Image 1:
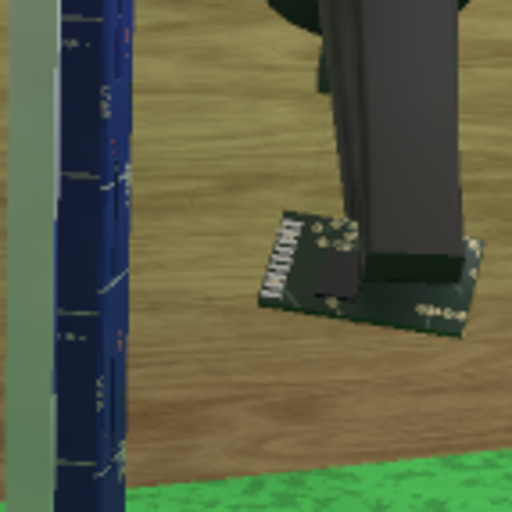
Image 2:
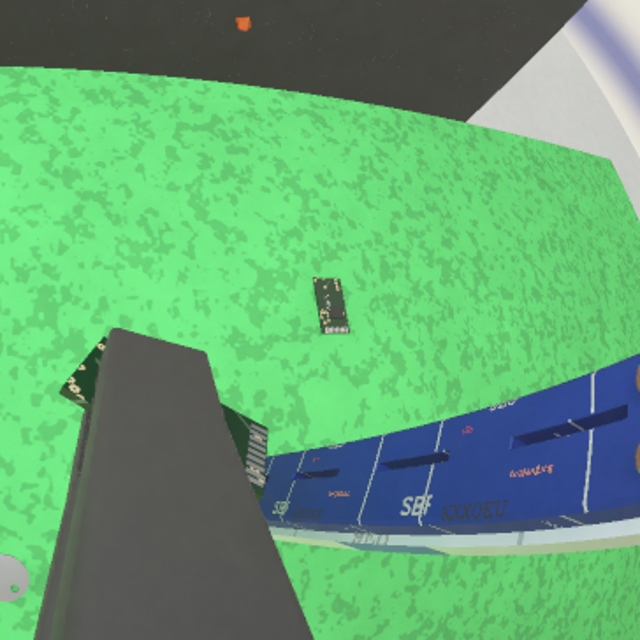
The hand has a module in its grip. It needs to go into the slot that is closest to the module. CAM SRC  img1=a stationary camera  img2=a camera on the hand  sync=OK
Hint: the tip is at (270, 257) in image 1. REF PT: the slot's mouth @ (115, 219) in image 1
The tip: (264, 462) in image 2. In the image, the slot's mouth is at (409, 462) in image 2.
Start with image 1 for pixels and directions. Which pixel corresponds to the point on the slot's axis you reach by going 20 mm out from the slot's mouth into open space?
(226, 226)
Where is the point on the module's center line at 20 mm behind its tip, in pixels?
(379, 274)
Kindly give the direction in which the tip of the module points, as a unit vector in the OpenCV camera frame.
[-0.97, -0.15, 0.20]
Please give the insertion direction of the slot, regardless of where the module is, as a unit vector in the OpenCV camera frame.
[-0.99, -0.05, 0.16]
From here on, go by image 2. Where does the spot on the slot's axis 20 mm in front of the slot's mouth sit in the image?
(330, 425)
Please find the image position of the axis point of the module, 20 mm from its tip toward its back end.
(167, 411)
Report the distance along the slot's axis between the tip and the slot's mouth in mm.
26.5 mm
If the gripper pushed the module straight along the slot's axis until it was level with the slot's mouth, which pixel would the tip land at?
(374, 508)
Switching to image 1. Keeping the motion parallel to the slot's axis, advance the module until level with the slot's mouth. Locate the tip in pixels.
(126, 248)
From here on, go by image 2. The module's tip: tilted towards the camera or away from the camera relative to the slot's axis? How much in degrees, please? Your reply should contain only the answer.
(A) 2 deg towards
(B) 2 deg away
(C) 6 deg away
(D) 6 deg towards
D
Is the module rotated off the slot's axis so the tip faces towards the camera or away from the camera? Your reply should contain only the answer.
Towards
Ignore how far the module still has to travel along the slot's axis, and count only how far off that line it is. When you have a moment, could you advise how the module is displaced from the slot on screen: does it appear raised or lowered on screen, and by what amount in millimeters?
Lowered, 11.0 mm
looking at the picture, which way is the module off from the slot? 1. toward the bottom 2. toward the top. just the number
1
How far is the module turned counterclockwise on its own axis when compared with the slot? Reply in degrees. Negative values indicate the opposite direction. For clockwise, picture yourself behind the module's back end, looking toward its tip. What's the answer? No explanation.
-48
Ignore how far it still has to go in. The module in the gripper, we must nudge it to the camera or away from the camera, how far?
To the camera, 3.9 mm.
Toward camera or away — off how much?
3.9 mm away from the camera.
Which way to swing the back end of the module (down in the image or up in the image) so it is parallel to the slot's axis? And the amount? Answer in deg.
2 deg down
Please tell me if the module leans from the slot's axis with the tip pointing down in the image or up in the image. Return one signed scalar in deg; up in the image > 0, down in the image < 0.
-2
